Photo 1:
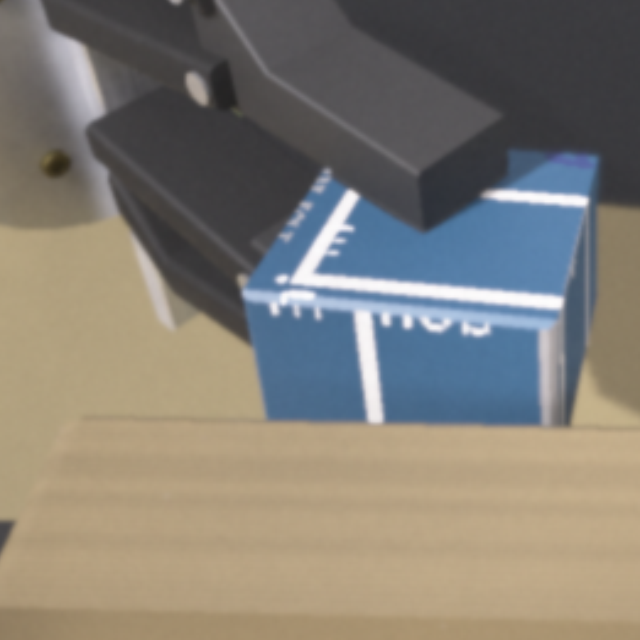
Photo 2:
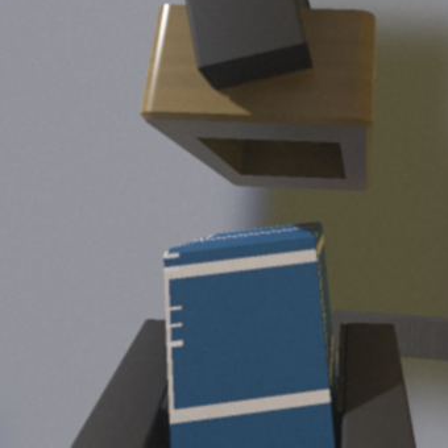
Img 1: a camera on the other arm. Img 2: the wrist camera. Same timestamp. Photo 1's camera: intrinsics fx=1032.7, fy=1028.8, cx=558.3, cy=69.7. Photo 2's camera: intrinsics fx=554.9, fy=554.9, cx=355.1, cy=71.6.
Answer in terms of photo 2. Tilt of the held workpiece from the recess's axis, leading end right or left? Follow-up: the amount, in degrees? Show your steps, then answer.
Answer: Leading end at (256, 232)
30 mm back along its center line: (270, 420)
If it were straight, that would be at (236, 430)
The difference has a component of 32.7 px right
At about 6.29 px/mm, that's 32.7 / 6.29 = 5.2 mm
Its tail end leans asin(5.2 / 30) = 10° that way, so its leading end points left
Final answer: 10 deg left
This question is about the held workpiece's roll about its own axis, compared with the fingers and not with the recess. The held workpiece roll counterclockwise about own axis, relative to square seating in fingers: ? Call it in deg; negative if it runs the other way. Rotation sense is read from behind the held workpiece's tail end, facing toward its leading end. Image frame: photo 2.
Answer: -1
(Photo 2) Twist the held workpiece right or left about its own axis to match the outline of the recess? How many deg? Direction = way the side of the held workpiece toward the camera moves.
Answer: 2 deg left
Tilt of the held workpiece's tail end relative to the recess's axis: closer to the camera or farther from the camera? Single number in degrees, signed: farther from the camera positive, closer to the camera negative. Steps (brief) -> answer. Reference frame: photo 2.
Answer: If it were straight, the held workpiece would be seen about 86° from end-on
It's seen about 93° from end-on
Its tail end leans 93 - 86 = 7° farther from the camera, so its leading end points closer to the camera
Final answer: +7
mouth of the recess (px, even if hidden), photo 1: (388, 523)
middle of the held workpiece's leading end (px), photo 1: (402, 391)
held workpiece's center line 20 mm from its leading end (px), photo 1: (450, 275)
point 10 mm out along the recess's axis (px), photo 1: (403, 434)
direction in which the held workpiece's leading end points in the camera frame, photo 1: [-0.16, 0.44, -0.88]
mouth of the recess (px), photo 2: (282, 161)
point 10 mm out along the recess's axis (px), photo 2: (277, 217)
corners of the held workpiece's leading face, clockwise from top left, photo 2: (169, 248), (217, 233), (318, 221), (309, 231)
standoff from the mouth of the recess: 12.8 mm
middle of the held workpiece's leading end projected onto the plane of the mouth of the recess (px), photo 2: (263, 160)
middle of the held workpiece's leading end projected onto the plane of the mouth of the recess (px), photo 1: (383, 502)
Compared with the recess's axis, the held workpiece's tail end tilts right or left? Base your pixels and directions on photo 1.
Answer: right
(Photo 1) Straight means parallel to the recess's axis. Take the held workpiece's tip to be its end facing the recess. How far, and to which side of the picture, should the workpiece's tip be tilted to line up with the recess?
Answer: 10° to the right
